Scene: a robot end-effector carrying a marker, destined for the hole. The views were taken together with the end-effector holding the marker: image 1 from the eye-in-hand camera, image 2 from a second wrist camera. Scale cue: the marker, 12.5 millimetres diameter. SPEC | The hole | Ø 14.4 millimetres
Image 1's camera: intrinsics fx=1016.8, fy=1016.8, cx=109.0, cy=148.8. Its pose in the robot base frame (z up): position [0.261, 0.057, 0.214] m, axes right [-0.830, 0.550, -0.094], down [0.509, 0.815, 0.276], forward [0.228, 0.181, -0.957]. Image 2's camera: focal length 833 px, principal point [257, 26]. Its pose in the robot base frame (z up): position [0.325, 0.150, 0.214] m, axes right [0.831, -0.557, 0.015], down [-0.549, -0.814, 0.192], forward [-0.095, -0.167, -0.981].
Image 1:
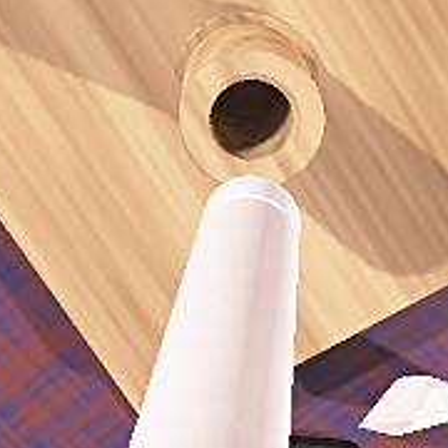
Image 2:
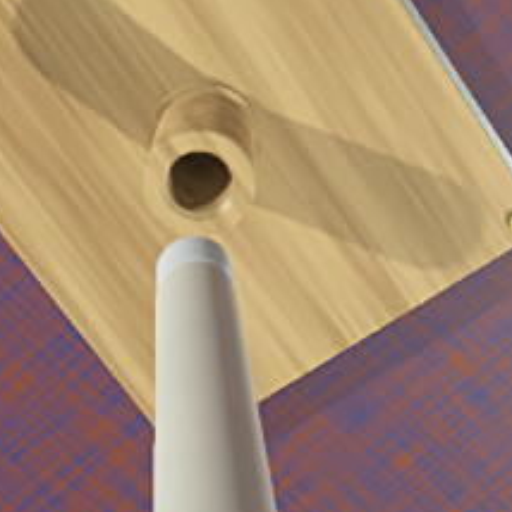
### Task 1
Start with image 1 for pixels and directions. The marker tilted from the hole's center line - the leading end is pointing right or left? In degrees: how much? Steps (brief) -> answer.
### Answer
Leading end at [251, 218]
50 mm back along its center line: [216, 415]
If it were straight, that would be at [275, 419]
The difference has a component of 59.5 px left
At about 11.85 px/mm, that's 59.5 / 11.85 = 5.0 mm
Its tail end leans asin(5.0 / 50) = 6° that way, so its leading end points right
=> Right, 6°
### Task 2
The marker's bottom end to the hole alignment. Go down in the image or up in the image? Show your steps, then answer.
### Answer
Leading end at [251, 218], hole at [251, 122]
Gap along the axis ≈ 42.4 mm
Pushed straight in, it lands at [242, 134]
Its miss has a component of 12.2 px down in the image
Scale that way ≈ 5.64 px/mm
Offset = 12.2 / 5.64 = 2.2 mm
=> Up
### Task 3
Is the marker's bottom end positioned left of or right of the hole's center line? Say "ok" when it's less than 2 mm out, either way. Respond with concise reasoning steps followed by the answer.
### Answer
Leading end at [251, 218], hole at [251, 122]
Gap along the axis ≈ 42.4 mm
Pushed straight in, it lands at [242, 134]
Its miss has a component of 9.0 px left
Scale that way ≈ 5.88 px/mm
Offset = 9.0 / 5.88 = 1.5 mm
=> ok
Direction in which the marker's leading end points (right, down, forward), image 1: [0.19, -0.27, 0.94]
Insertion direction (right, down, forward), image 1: [0.09, -0.28, 0.96]
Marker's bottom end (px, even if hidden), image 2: [194, 268]
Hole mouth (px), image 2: [199, 184]
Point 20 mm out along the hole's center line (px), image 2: [193, 223]
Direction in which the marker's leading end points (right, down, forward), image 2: [-0.12, -0.19, 0.98]
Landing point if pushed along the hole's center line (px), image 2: [205, 174]
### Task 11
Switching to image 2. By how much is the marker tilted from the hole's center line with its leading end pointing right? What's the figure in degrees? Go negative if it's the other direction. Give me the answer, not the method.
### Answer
-6
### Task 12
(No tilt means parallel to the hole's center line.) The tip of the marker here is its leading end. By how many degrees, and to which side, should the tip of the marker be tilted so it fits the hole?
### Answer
6° to the right
